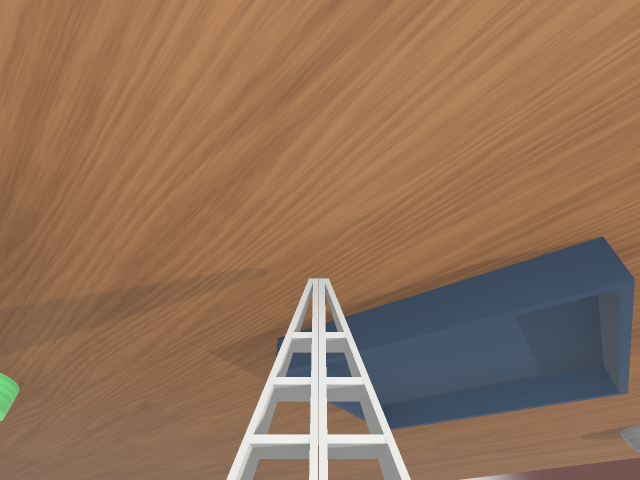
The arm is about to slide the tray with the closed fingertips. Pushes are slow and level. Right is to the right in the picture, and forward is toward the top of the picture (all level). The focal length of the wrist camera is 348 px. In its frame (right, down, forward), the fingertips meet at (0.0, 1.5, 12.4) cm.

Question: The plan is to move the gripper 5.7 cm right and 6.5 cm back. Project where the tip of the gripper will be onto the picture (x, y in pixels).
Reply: (435, 357)

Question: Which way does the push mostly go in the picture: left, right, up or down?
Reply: right

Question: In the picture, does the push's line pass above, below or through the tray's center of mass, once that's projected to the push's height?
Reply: Through it

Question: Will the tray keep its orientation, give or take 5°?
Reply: Yes
